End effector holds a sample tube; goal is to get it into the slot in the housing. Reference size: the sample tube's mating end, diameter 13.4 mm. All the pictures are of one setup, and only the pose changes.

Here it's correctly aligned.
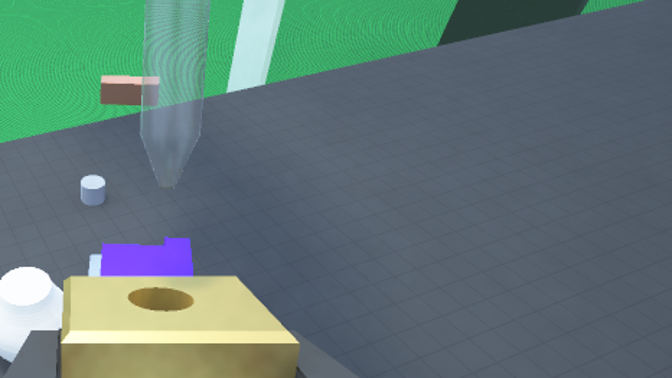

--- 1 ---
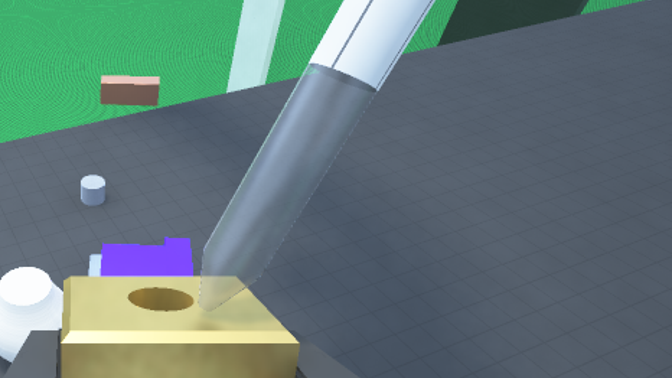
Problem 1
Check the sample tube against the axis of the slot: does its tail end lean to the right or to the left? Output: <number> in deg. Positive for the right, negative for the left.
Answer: 24

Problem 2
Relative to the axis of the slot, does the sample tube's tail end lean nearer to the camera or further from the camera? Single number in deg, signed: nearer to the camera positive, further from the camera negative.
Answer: 1
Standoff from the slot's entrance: 2.3 mm

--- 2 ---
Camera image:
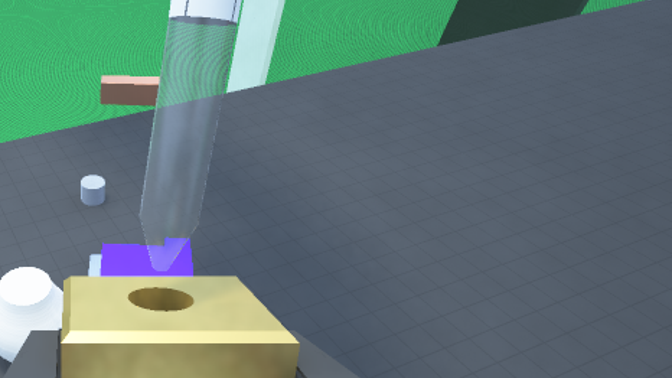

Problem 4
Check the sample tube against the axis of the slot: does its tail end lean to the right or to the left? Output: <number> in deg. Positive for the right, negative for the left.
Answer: 6

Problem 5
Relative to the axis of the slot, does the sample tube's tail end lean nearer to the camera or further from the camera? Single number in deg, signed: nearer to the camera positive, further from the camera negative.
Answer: 2
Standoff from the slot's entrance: 9.1 mm

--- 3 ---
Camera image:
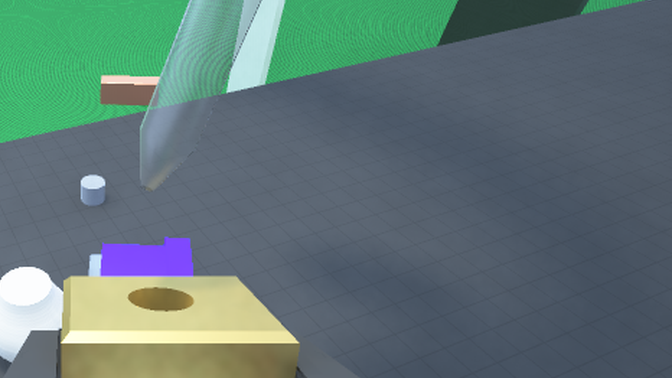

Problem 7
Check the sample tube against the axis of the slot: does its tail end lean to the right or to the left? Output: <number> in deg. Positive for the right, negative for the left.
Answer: 20

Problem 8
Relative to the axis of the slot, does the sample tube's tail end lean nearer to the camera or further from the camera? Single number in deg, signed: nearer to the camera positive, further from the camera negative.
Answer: 5
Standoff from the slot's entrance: 27.3 mm

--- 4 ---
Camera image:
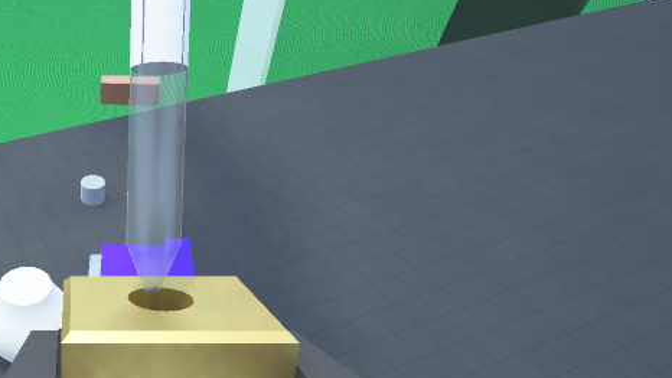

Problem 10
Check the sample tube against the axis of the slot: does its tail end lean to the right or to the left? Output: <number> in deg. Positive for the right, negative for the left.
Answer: -1

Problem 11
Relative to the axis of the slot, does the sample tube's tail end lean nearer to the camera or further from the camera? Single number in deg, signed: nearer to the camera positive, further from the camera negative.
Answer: -10
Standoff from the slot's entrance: 1.6 mm

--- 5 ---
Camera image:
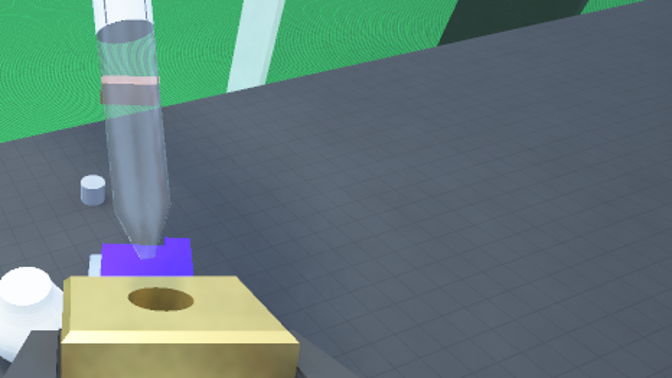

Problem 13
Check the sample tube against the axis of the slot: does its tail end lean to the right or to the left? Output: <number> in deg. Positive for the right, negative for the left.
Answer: -8

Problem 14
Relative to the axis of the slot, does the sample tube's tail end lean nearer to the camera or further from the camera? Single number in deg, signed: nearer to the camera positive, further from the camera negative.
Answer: -14
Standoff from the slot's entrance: 11.2 mm

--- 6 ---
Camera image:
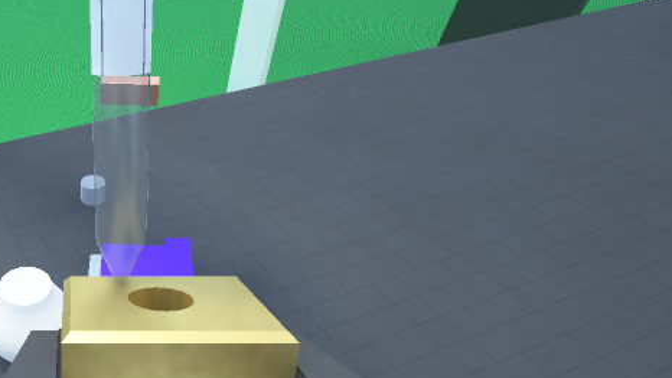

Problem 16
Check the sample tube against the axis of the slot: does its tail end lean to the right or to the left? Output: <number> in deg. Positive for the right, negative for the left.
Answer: -1

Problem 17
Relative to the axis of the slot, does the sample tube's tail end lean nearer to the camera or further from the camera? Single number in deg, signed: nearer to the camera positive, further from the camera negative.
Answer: 9
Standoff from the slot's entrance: 0.4 mm

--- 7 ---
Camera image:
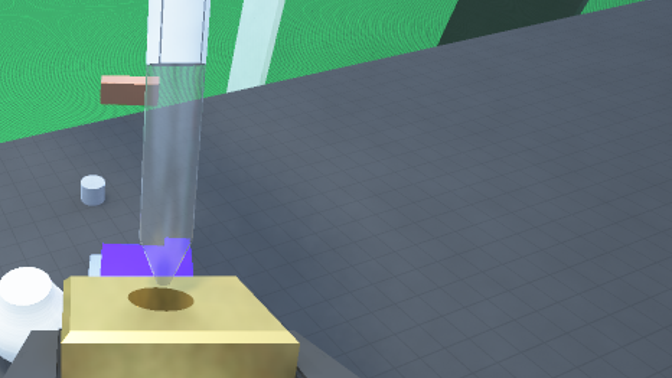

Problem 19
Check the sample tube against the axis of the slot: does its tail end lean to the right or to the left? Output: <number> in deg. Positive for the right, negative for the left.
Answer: 0

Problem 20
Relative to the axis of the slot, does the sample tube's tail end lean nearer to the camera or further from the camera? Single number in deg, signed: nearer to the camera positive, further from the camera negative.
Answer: 0
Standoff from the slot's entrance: 1.6 mm
